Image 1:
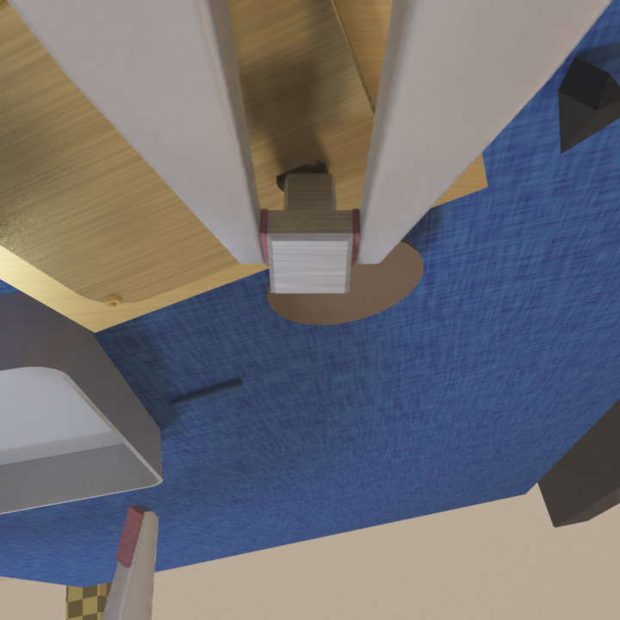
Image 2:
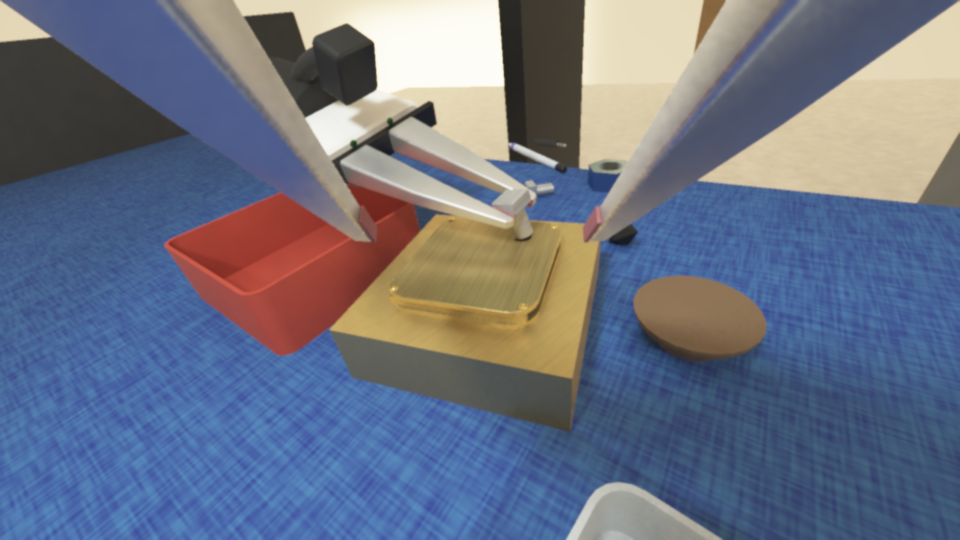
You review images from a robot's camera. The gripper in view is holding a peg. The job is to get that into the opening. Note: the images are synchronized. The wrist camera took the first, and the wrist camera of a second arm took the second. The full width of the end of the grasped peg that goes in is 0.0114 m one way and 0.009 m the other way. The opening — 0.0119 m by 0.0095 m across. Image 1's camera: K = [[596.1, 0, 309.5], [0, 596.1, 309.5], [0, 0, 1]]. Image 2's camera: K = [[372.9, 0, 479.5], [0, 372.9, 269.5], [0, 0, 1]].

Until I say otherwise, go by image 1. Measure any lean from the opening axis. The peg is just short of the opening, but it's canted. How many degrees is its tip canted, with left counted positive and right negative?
-8°
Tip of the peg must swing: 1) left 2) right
1
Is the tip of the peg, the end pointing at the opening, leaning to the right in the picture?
Yes
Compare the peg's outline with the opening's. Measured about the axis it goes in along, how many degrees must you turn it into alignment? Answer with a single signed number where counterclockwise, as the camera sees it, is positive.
+22 degrees
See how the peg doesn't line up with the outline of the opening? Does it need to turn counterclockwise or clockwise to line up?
counterclockwise
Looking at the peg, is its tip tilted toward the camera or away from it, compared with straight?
away
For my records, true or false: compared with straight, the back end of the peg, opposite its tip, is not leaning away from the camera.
True
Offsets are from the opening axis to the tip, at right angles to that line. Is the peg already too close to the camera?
No
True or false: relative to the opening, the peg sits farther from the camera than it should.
True
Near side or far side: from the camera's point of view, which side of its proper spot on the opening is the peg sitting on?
Far side
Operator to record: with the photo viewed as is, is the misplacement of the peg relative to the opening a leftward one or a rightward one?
Rightward
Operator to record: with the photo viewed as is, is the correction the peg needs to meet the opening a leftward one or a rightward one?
Leftward
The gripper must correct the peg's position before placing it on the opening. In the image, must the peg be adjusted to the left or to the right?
To the left
